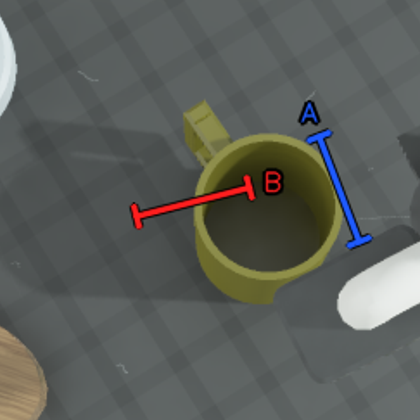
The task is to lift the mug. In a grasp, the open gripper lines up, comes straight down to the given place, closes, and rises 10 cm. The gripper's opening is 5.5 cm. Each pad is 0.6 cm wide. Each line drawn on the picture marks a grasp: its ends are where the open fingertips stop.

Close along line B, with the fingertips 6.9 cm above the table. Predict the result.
It's held firmly, and lifts cleanly.
